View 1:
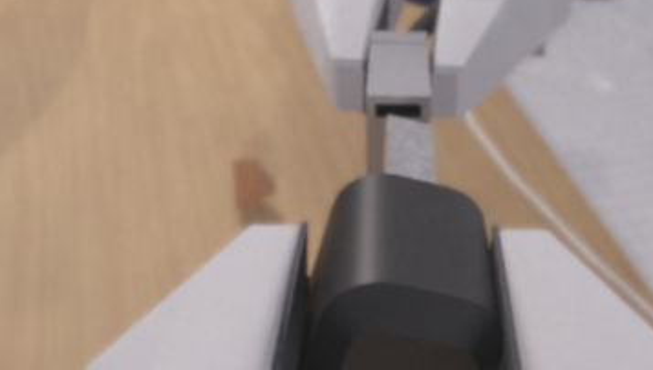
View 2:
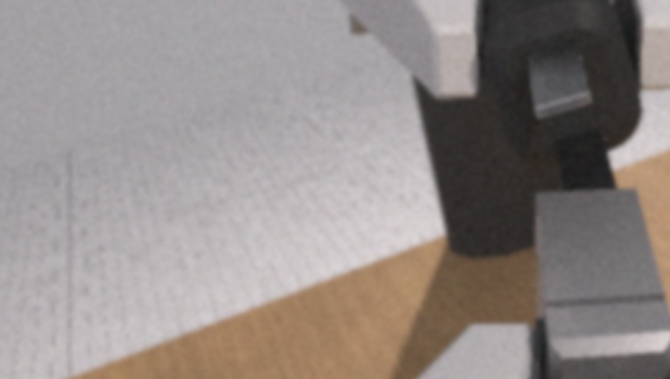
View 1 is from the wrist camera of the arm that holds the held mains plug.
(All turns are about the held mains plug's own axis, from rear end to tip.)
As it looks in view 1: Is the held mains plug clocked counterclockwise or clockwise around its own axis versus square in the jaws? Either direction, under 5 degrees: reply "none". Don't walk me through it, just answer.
Clockwise
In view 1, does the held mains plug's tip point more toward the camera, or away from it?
Away
